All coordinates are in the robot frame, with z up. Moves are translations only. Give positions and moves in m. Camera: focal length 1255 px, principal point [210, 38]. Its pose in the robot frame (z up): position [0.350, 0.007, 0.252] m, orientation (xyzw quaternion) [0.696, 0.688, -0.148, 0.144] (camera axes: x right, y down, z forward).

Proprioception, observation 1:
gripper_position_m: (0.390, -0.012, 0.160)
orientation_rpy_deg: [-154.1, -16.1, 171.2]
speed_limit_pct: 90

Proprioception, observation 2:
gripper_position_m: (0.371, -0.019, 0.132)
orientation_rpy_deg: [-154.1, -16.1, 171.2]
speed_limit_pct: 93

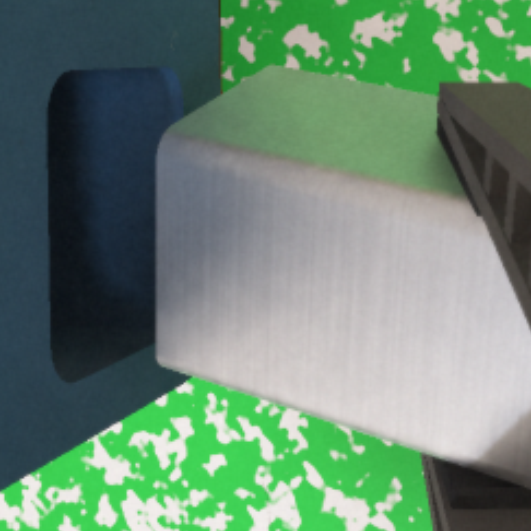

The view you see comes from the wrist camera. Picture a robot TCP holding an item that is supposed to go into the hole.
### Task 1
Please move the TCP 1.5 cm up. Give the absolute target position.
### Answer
(0.371, -0.019, 0.147)
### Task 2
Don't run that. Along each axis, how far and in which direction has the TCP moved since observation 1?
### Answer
(-0.019, -0.007, -0.028)
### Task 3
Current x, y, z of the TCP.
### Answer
(0.371, -0.019, 0.132)
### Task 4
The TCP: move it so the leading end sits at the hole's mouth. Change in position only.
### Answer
(0.000, -0.008, 0.007)
